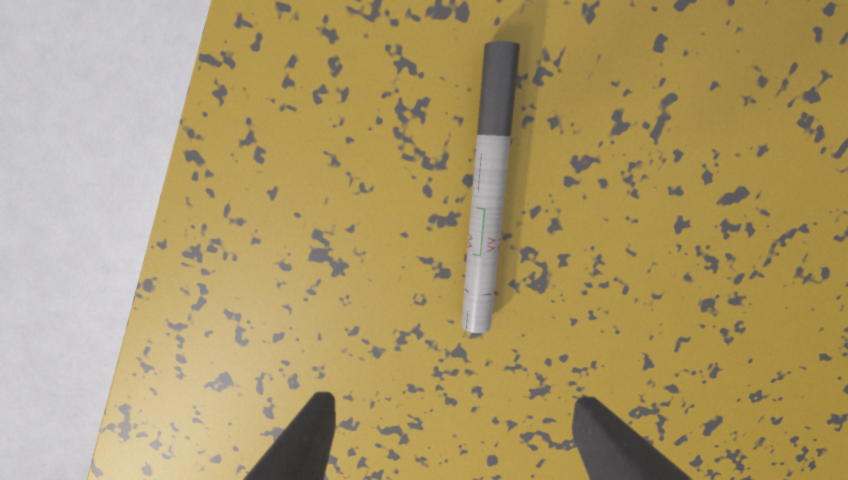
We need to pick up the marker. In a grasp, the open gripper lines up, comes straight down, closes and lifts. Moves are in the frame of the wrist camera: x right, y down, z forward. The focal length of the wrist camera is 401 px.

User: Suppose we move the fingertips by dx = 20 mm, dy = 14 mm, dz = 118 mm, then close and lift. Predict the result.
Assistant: The fingers miss it, and close on air.
